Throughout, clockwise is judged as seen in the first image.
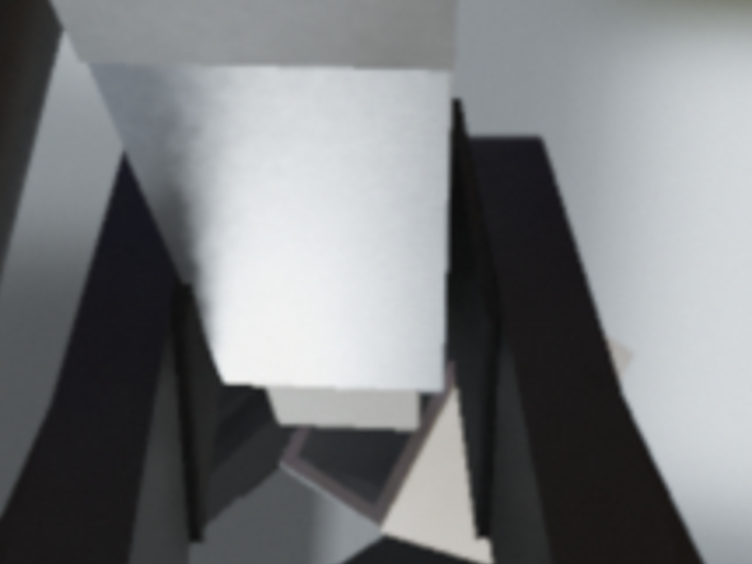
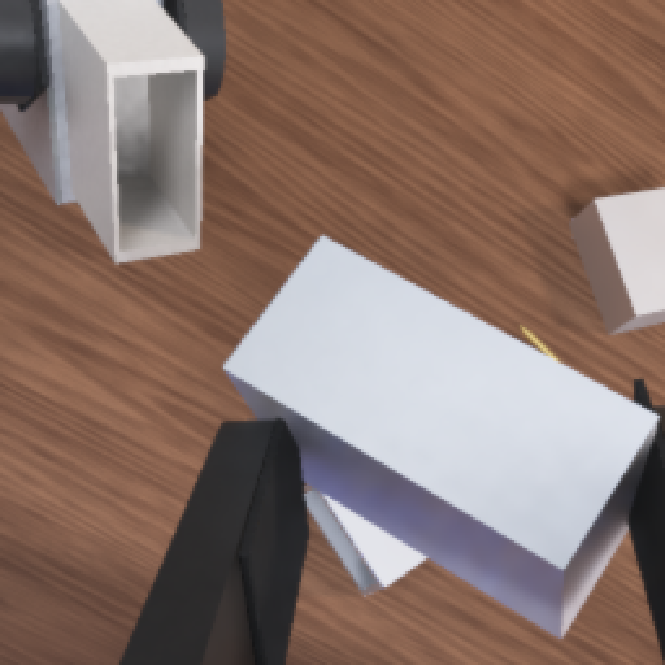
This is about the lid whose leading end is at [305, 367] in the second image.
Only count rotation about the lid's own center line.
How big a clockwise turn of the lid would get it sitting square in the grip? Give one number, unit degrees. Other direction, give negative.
-6.3

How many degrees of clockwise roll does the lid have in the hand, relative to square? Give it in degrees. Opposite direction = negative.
6.3
